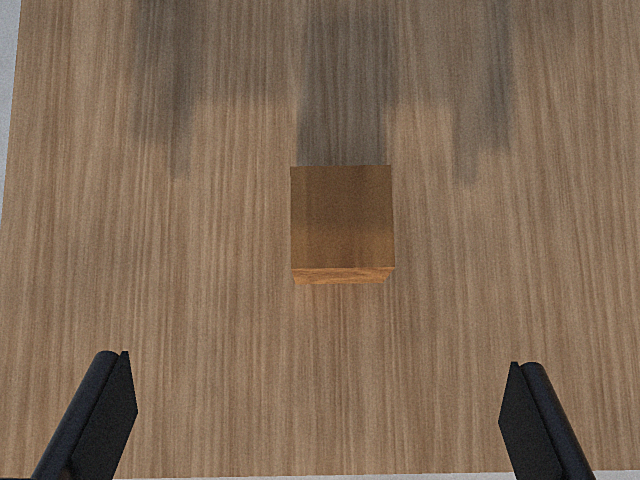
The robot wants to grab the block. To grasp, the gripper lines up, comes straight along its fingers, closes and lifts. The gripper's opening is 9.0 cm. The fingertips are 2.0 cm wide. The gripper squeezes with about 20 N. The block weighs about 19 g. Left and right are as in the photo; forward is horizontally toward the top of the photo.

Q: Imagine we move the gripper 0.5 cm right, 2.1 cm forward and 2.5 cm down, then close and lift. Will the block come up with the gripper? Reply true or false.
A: false
